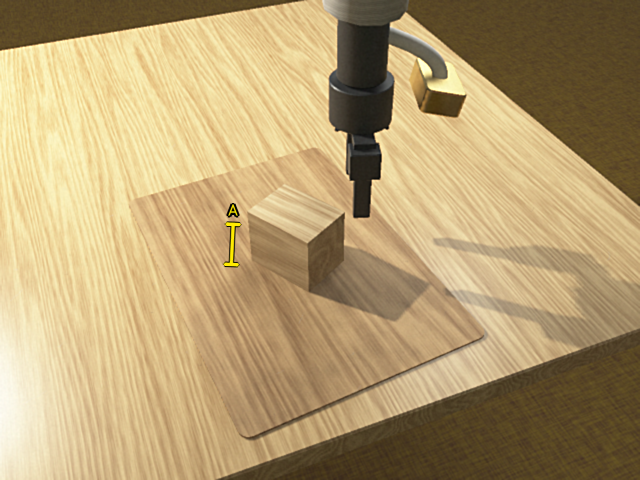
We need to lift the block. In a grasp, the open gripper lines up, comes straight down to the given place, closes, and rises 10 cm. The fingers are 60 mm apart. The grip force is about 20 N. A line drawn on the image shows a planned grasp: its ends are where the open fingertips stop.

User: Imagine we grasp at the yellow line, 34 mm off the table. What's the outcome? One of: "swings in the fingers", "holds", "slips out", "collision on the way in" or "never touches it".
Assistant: never touches it
